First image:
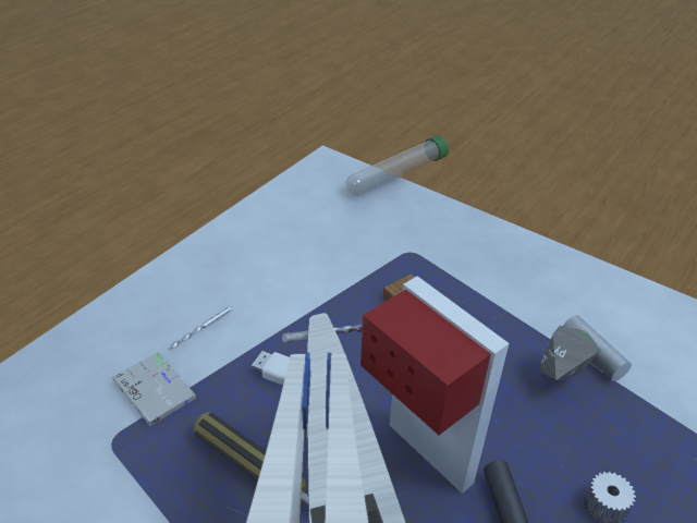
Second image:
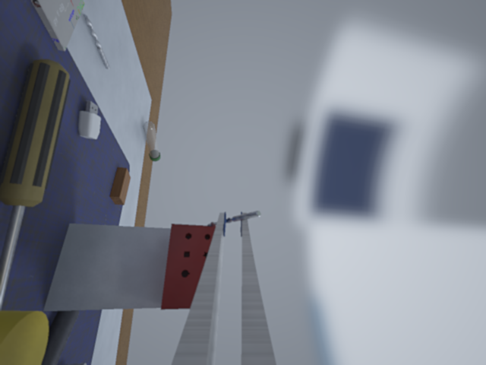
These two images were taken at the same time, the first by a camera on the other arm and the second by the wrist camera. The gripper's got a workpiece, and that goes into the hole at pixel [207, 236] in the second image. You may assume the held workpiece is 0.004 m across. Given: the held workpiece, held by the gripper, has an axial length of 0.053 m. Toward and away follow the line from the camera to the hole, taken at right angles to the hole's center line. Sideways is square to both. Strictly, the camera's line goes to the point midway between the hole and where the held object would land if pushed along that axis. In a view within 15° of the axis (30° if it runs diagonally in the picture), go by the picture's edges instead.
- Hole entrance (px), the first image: [374, 338]
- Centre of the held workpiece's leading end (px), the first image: [360, 328]
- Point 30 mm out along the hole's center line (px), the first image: [326, 368]
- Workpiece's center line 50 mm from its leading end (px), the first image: [289, 337]
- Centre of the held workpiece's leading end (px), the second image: [209, 224]
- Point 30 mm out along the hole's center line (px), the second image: [212, 229]
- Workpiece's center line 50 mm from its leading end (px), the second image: [255, 214]
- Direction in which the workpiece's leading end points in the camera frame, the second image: [-0.68, 0.26, 0.69]
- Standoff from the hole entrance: 1 mm
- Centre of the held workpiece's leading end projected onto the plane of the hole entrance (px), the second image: [209, 225]
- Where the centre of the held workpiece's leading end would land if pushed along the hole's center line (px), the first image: [361, 327]

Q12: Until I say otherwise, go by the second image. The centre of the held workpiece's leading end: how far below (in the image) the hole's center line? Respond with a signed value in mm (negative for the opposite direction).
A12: -9

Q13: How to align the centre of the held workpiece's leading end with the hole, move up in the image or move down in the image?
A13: Down

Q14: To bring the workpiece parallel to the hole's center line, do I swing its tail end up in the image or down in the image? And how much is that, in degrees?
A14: Up, 2°

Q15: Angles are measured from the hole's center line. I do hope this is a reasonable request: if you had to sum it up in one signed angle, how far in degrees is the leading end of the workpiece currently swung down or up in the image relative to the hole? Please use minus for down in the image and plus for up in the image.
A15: +2°

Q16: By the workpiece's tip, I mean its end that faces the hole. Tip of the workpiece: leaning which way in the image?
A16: Left
